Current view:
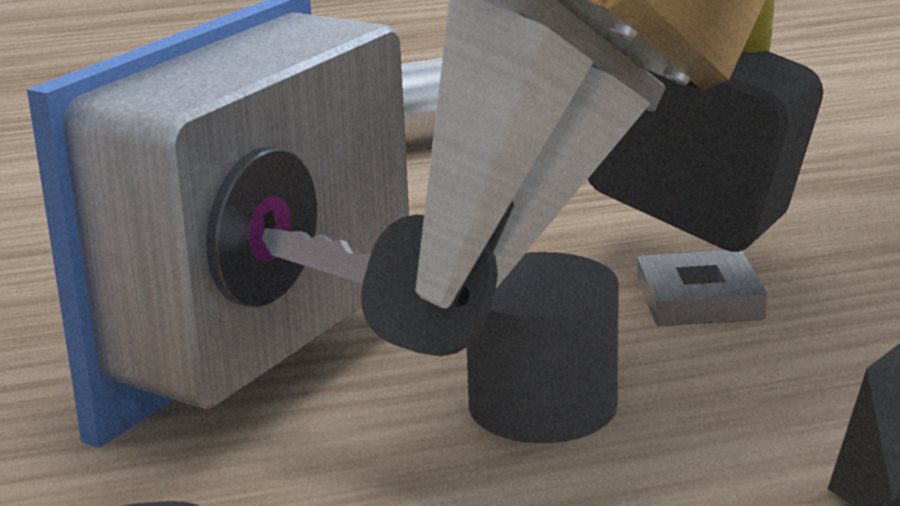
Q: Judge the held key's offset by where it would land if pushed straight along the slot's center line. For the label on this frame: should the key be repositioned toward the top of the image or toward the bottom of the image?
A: Top

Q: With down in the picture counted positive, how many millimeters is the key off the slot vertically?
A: 1.2 mm

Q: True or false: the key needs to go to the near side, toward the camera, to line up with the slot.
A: False

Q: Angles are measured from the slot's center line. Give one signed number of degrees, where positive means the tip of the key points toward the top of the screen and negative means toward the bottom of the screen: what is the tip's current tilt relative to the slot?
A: 4

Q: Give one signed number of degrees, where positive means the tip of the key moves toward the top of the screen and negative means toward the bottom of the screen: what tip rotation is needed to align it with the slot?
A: -4

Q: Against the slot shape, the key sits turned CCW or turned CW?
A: CW

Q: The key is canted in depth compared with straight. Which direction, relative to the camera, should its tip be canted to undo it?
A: Away from the camera

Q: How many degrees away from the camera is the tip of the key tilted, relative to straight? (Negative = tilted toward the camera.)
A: -5°

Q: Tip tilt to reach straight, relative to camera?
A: 5° away from the camera.
